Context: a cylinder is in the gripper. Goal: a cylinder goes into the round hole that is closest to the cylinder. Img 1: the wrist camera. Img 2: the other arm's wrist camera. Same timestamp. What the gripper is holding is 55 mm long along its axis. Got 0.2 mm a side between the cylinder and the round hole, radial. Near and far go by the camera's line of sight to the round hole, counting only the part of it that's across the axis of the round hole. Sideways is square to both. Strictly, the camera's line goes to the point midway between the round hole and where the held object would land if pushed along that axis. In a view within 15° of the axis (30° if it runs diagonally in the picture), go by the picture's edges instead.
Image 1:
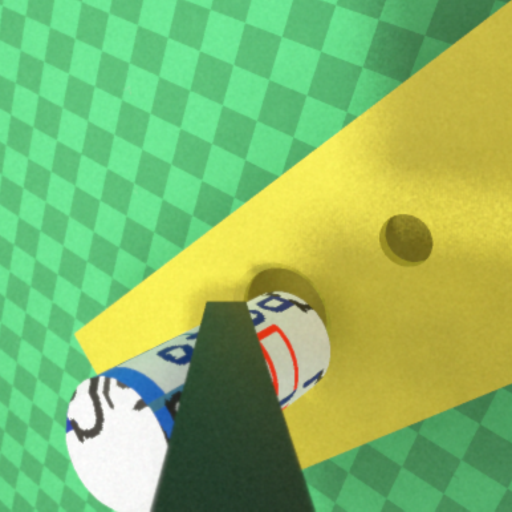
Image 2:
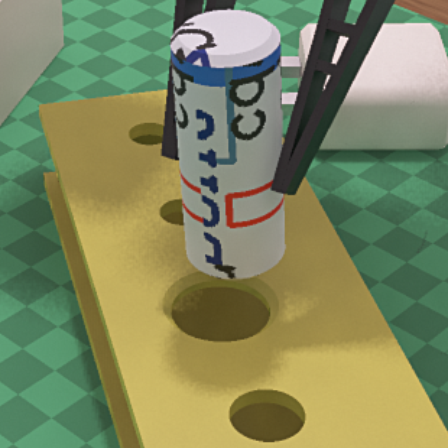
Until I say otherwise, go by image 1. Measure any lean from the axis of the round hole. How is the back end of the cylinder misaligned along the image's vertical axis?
Tilted up

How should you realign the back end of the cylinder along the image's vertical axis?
Tilt it down

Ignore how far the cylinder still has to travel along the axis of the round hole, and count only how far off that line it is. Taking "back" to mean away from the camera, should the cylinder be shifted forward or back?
back

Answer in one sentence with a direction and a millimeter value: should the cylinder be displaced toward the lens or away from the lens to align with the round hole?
It should be displaced 4.9 mm away from the lens.

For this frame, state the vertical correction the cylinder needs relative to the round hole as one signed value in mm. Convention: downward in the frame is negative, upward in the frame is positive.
+5.2 mm

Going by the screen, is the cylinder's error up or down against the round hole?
The error is down on the screen.
